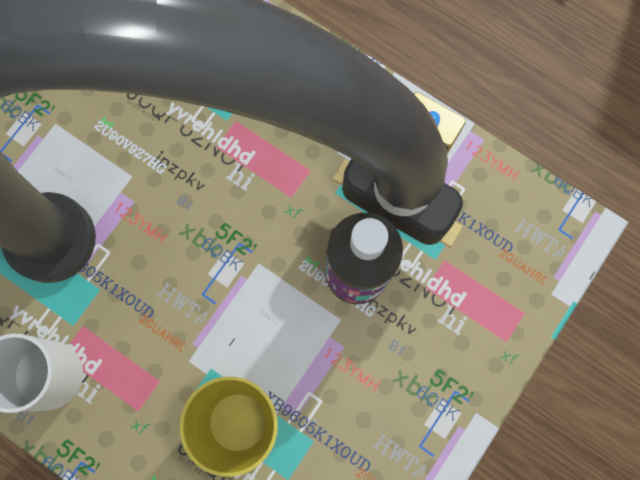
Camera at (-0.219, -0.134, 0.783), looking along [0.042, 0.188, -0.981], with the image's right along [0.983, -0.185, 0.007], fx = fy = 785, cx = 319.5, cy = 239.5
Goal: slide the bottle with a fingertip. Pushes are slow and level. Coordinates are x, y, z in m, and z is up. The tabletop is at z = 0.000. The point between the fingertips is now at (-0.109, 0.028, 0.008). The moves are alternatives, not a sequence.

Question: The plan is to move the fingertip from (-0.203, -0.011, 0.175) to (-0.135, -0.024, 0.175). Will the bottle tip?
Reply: Yes.

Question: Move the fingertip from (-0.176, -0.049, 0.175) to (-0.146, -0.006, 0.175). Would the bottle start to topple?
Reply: Yes.
